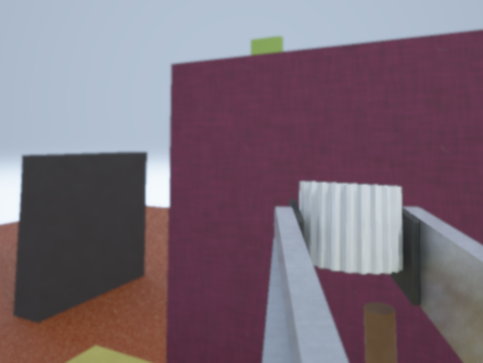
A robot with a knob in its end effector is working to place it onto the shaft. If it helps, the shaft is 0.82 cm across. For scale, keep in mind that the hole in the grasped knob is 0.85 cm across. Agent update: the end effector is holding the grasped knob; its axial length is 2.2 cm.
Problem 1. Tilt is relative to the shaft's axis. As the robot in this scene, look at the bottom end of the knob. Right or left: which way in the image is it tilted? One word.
left

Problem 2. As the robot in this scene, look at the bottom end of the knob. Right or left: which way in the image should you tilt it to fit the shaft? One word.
right

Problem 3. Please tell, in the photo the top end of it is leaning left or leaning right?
right

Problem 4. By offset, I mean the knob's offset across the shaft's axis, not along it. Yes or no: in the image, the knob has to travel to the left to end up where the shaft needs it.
No

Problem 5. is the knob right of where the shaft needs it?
no

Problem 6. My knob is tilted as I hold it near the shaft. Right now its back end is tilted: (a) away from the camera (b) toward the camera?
a

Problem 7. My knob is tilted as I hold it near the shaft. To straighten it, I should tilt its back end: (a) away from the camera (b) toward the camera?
b
